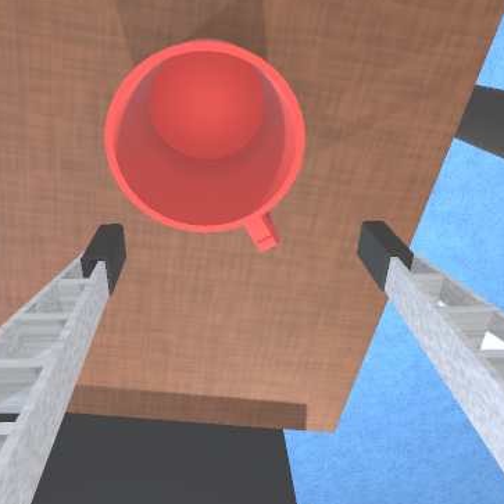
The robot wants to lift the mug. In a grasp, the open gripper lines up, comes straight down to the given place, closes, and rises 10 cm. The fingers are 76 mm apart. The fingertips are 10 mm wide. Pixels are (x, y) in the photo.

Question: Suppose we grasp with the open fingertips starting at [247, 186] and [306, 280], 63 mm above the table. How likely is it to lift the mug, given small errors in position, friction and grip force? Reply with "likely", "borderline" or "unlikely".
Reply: borderline
